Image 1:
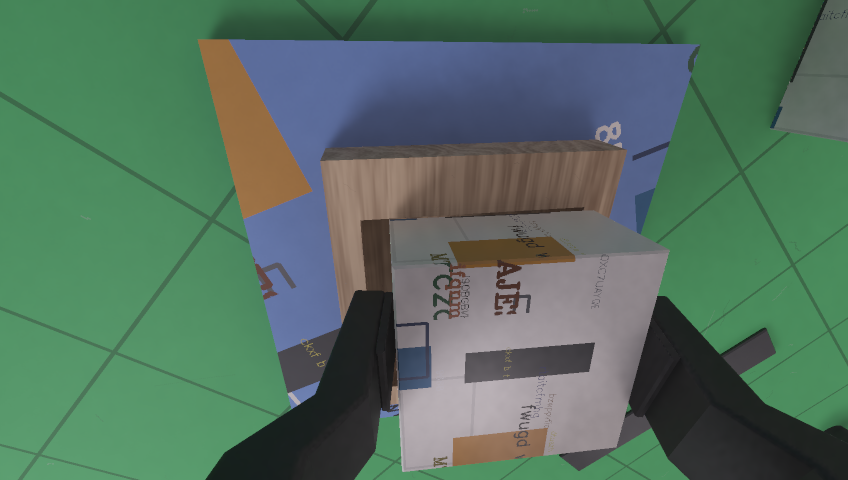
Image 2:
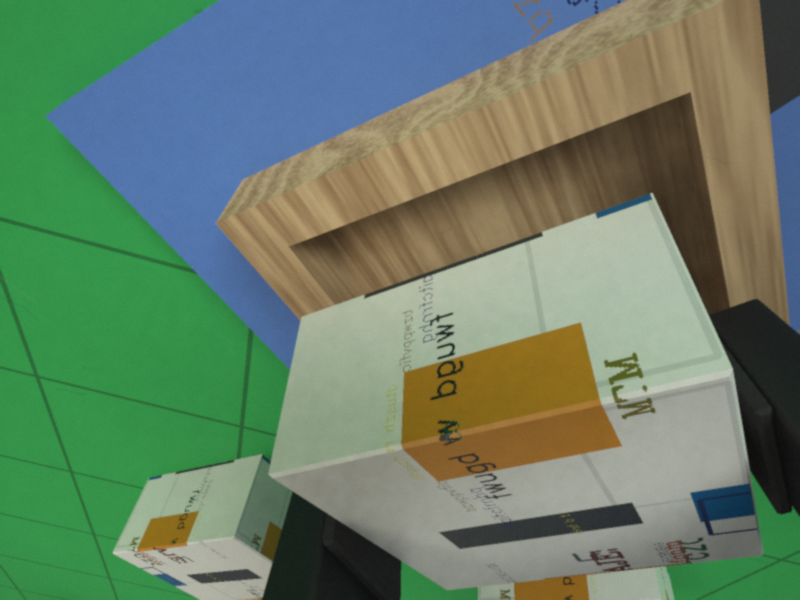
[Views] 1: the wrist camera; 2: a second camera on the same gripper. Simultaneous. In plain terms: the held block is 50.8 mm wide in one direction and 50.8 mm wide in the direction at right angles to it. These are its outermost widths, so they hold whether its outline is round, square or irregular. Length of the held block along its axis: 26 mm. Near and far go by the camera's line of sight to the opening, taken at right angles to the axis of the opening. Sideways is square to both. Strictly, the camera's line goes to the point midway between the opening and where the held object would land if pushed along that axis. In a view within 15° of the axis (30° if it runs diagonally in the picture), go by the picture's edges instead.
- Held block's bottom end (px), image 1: [487, 304]
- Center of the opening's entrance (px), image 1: [470, 306]
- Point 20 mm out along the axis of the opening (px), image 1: [493, 358]
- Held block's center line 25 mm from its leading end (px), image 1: [521, 369]
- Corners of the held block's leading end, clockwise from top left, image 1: [388, 218], [592, 209], [564, 370], [397, 385]
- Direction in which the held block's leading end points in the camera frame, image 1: [-0.11, -0.37, 0.92]
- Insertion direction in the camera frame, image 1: [-0.15, -0.45, 0.88]
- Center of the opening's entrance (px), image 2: [529, 321]
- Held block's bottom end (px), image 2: [517, 361]
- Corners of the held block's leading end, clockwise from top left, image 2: [301, 314], [651, 190], [704, 401], [443, 456]
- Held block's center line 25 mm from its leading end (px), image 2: [538, 513]
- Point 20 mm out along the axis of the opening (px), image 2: [536, 424]
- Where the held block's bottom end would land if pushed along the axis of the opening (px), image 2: [517, 341]
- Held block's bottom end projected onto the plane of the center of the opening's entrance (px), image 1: [482, 294]
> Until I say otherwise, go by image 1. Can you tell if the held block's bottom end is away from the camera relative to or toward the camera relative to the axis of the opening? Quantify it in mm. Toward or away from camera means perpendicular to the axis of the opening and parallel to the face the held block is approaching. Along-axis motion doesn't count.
Toward, 2.1 mm
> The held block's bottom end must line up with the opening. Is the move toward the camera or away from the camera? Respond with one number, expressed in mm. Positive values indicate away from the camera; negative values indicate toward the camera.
2.1
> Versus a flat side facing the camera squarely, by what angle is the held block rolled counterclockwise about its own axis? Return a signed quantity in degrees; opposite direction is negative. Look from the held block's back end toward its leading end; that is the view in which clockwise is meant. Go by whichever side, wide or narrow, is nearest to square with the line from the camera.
-26
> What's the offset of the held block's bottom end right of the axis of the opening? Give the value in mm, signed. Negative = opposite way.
4.7
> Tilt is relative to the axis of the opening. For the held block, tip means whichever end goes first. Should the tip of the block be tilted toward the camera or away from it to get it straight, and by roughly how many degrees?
Toward the camera, 6°
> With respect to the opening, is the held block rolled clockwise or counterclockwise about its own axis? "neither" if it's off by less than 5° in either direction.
neither
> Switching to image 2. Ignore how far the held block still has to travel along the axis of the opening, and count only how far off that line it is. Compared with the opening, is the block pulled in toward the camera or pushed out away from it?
Pushed out
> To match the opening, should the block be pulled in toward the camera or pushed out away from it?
Pulled in
